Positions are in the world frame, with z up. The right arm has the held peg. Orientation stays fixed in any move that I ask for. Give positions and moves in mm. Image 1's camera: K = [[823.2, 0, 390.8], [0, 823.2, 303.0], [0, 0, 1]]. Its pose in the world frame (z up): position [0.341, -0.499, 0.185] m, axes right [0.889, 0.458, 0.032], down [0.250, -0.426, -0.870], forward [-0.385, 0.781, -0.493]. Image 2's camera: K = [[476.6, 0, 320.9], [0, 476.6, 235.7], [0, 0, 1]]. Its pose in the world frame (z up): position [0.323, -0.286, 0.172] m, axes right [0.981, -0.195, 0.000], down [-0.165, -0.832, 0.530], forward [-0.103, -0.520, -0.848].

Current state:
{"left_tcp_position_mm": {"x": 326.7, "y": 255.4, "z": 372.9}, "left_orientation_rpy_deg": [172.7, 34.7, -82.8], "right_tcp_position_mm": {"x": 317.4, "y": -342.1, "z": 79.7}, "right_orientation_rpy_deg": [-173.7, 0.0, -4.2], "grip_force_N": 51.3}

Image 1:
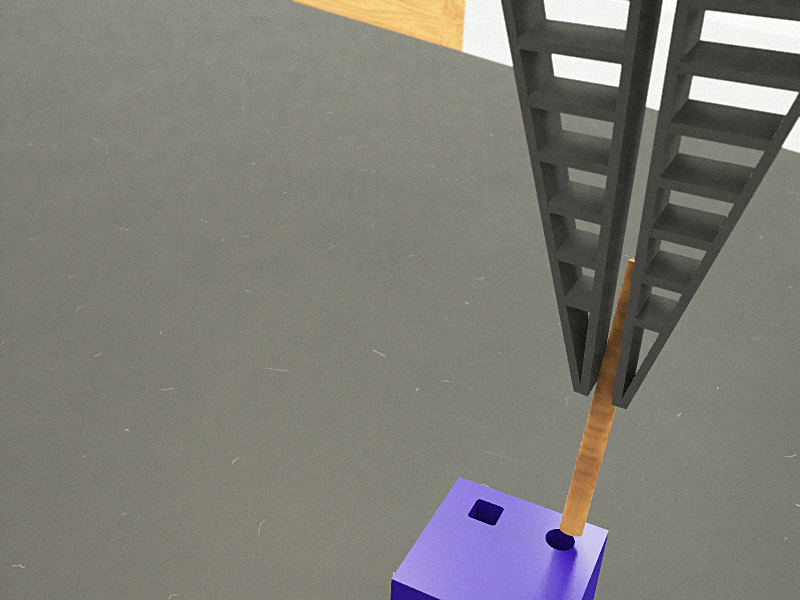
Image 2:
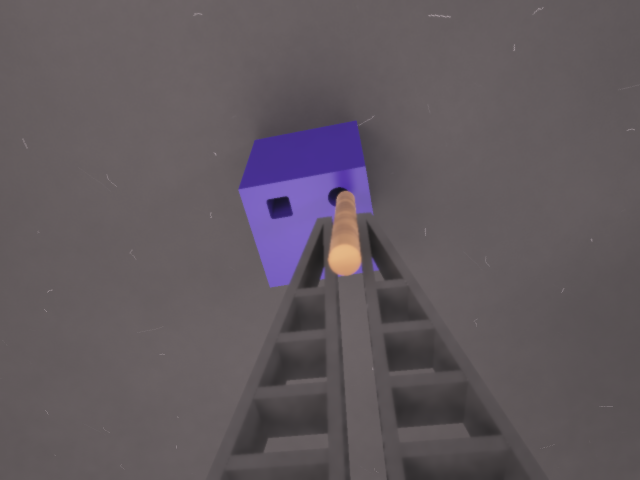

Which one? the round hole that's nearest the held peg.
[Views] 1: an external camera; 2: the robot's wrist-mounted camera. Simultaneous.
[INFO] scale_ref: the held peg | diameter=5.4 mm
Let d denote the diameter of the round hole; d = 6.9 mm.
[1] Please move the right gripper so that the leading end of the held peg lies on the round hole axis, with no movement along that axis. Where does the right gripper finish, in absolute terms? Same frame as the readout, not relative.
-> {"x": 315.4, "y": -342.6, "z": 79.7}
